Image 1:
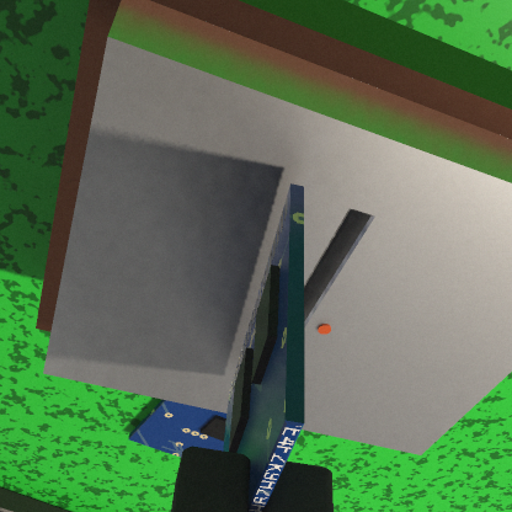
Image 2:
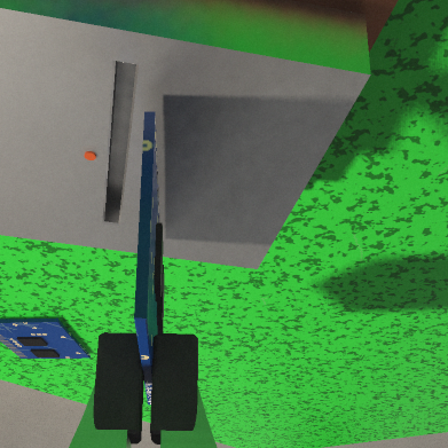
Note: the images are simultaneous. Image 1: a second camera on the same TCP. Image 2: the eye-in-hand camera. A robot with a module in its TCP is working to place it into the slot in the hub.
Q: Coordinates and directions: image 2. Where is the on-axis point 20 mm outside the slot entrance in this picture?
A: (104, 259)
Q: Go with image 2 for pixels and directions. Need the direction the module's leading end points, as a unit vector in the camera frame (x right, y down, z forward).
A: [0.01, -0.92, 0.40]
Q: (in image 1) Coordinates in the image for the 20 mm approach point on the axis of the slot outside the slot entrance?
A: (301, 434)
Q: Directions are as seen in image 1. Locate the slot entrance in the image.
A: (296, 320)
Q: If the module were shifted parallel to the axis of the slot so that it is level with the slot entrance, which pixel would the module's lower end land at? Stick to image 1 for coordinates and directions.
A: (260, 290)
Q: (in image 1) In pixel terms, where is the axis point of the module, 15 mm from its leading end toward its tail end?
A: (254, 390)
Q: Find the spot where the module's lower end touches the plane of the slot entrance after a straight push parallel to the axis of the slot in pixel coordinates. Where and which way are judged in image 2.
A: (155, 178)
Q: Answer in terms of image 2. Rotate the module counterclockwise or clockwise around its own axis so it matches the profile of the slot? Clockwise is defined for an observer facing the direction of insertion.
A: Clockwise
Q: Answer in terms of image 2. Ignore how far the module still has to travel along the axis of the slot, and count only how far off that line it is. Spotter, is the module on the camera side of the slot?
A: No
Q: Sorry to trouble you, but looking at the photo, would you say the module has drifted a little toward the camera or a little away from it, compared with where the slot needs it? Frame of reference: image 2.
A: away
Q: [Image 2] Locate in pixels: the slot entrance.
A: (117, 158)
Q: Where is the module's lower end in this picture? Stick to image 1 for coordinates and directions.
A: (260, 305)
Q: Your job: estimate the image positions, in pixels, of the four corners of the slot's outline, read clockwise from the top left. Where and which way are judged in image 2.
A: (115, 62), (136, 66), (118, 224), (104, 222)
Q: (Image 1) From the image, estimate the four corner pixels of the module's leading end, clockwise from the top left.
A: (290, 183), (303, 186), (238, 392), (229, 390)
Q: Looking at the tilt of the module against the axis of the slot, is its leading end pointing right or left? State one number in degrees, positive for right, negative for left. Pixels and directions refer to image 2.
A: -3
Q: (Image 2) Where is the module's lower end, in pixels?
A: (154, 192)
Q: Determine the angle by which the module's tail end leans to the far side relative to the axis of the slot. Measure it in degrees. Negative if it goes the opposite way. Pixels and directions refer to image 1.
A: -1
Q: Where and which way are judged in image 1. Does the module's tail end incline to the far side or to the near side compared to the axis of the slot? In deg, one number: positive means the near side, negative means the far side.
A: 1
